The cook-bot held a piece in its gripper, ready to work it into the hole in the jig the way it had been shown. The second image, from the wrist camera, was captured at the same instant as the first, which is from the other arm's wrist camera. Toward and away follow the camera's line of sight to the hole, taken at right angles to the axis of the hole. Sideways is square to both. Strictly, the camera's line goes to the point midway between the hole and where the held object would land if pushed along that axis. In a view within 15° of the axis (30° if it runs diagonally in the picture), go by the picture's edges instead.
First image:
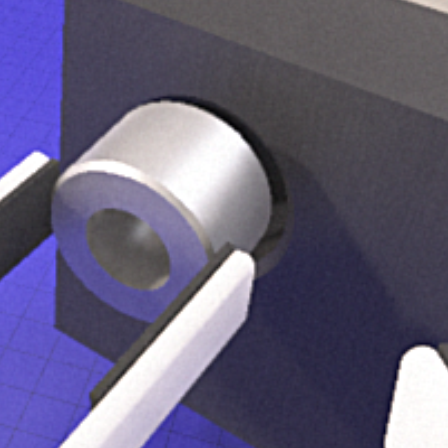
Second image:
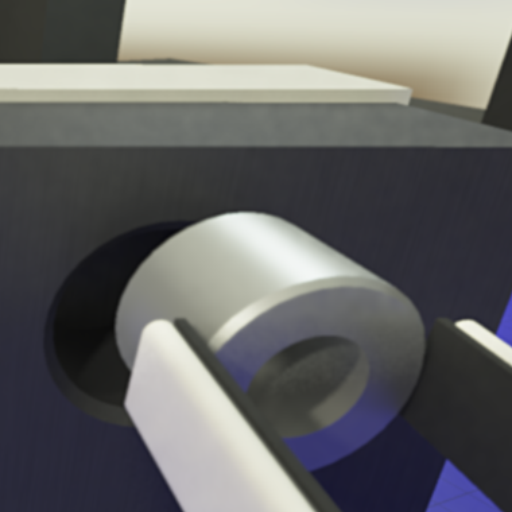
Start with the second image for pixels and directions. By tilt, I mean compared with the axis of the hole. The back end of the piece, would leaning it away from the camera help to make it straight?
No

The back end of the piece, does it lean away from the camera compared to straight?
Yes

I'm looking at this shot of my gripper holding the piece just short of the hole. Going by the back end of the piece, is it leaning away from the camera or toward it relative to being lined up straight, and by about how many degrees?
Away from the camera, 6°

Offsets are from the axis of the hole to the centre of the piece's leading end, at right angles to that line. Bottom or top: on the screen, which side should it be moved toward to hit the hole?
bottom

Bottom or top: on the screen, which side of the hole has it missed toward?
top
